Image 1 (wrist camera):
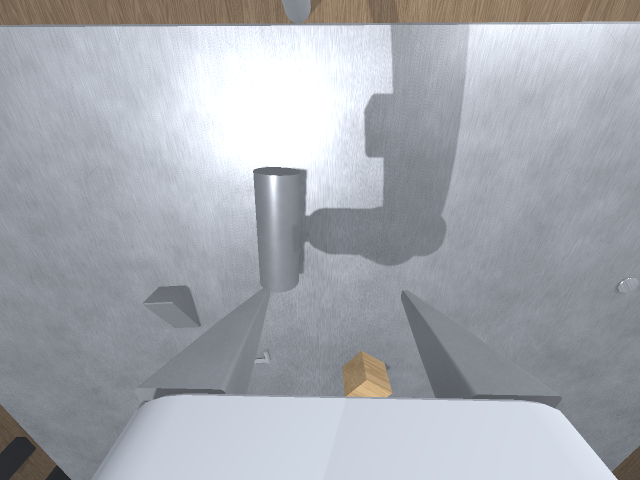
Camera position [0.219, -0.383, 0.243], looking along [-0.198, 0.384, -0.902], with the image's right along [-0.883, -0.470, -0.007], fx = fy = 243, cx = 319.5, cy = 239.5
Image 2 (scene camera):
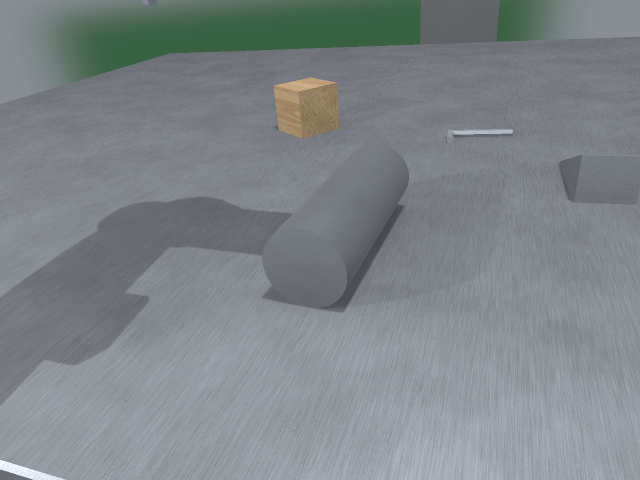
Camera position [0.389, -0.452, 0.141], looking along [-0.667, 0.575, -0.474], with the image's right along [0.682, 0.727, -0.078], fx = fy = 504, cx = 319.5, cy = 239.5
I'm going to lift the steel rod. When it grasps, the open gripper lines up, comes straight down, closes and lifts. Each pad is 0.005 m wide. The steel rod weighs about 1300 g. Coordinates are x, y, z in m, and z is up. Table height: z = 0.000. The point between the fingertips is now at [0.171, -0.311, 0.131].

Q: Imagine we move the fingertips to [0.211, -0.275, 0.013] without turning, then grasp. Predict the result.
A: It's held firmly, and lifts cleanly.
